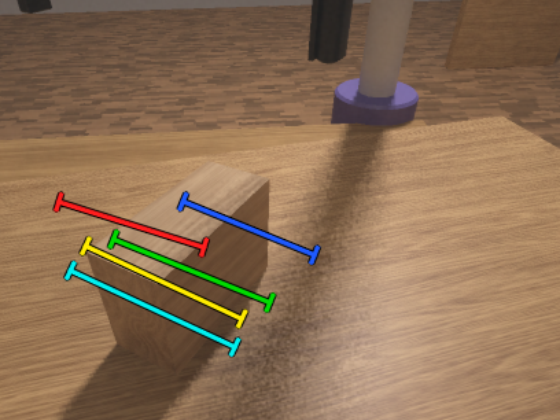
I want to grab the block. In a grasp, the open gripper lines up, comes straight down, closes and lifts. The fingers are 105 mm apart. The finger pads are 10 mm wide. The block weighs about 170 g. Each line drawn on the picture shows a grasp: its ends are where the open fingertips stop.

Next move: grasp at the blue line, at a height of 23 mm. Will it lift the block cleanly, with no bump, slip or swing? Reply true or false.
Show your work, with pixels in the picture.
Open fingertips: [183, 201] and [314, 255]
Way in: clear.
The fingers overlap it by 45 mm from their tips.
They meet a corner or a slope.
That's too steep for friction to hold.
Answer: false
